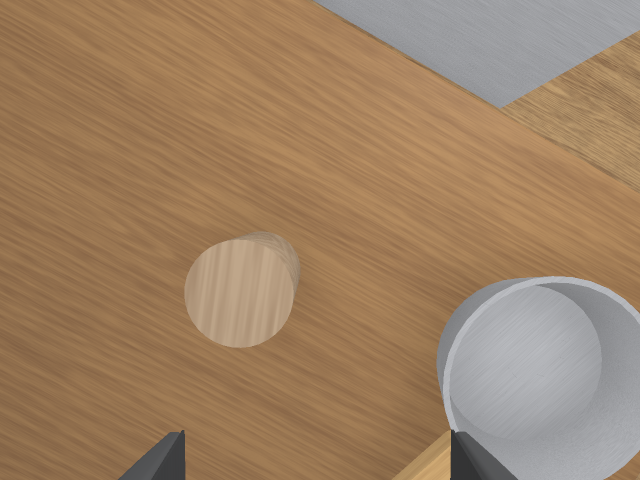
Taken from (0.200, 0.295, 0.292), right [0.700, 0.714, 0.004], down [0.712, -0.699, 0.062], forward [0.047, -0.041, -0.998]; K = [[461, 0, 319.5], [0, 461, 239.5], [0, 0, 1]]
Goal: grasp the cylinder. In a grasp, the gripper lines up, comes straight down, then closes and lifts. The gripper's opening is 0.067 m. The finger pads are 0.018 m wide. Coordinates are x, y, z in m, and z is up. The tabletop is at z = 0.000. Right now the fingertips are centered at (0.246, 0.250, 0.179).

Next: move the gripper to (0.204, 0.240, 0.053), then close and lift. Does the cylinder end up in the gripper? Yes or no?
Yes
